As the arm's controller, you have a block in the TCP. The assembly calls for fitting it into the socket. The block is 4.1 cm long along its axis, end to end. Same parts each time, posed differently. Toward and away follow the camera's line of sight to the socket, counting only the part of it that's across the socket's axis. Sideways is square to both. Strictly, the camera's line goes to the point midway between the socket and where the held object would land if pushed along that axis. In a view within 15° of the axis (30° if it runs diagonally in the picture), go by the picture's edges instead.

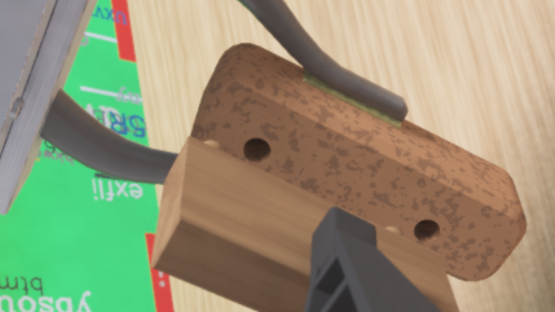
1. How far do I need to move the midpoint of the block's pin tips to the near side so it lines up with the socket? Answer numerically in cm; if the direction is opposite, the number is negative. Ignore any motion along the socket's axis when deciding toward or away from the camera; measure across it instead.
-0.5

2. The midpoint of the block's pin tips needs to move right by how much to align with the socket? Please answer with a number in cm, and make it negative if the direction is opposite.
0.9

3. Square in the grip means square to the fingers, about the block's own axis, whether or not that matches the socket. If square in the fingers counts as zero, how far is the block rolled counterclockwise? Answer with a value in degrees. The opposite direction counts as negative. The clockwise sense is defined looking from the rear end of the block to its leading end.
0

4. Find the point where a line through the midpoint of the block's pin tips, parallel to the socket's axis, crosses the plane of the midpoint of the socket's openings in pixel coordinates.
(305, 170)

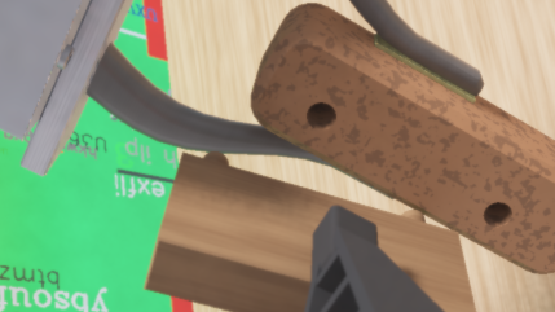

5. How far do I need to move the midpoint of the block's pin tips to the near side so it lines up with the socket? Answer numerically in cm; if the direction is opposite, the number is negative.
0.5

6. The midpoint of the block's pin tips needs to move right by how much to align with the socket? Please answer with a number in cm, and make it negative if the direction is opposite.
2.0

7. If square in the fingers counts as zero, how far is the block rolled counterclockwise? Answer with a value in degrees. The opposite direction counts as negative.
12

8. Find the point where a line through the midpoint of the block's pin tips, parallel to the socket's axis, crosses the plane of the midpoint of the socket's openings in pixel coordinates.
(316, 187)

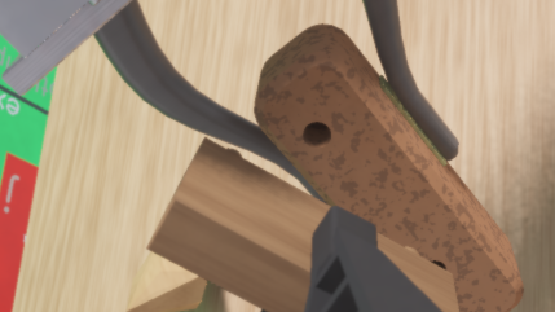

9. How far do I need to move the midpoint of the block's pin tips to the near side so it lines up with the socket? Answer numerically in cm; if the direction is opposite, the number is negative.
-0.4

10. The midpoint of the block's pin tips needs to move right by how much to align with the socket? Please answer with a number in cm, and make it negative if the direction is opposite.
1.3

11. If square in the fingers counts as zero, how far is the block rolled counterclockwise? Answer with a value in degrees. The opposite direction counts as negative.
0

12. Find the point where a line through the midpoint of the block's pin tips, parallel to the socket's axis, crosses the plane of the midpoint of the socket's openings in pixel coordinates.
(320, 193)

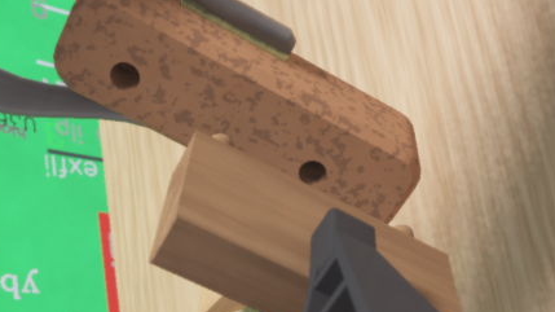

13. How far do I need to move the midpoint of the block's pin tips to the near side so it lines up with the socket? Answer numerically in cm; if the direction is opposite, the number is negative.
0.9

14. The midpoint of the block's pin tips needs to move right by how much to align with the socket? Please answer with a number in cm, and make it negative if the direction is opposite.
-2.1

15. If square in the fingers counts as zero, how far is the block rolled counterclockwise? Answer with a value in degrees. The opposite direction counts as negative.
0

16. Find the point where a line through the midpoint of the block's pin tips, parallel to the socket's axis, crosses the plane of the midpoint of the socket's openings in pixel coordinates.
(314, 180)

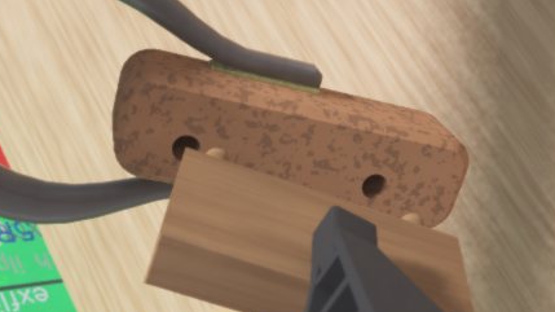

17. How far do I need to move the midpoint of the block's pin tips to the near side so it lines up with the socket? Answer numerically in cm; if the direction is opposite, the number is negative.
0.4

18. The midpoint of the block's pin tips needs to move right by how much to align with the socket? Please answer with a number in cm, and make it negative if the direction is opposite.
-0.4

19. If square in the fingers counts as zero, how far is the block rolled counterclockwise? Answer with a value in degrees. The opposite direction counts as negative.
10

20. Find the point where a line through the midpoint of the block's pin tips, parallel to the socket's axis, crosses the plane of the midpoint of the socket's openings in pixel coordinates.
(307, 173)

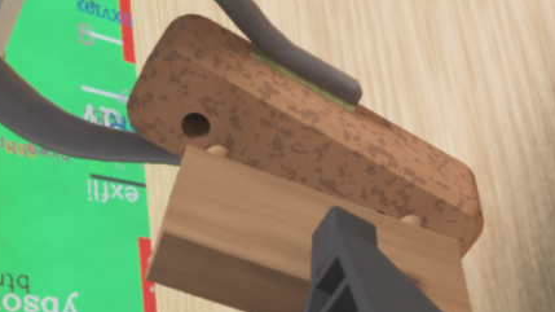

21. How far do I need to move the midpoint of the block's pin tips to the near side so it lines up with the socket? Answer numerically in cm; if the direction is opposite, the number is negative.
0.2

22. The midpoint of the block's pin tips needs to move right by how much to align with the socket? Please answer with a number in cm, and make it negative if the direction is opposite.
-0.6

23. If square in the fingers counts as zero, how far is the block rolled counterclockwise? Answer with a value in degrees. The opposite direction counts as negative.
8

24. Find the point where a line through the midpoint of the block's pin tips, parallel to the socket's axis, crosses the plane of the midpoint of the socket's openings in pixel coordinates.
(317, 188)

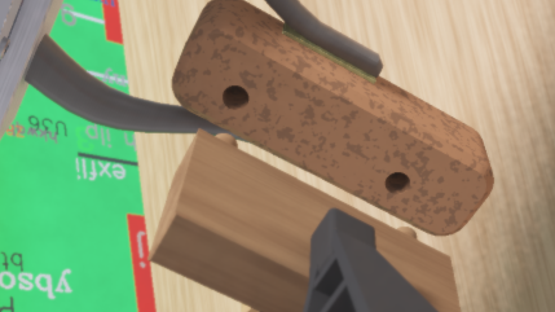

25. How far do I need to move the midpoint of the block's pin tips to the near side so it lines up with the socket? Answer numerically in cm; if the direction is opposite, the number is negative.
0.0

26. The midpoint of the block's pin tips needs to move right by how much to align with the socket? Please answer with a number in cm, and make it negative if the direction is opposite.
0.0

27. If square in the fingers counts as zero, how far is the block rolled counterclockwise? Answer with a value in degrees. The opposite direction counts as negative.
0

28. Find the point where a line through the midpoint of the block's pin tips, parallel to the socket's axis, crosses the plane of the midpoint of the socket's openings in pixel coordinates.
(318, 141)

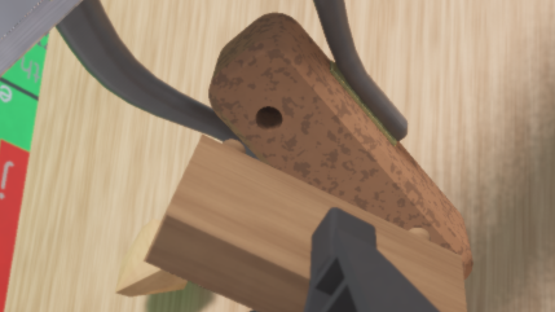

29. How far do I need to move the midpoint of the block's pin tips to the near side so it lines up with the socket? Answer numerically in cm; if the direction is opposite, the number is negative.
-0.8

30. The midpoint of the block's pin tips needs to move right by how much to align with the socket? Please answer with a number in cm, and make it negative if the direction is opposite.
0.1

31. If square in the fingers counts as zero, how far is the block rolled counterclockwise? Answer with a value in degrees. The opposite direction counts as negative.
4

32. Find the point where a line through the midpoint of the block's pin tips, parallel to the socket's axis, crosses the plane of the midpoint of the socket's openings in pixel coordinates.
(327, 154)
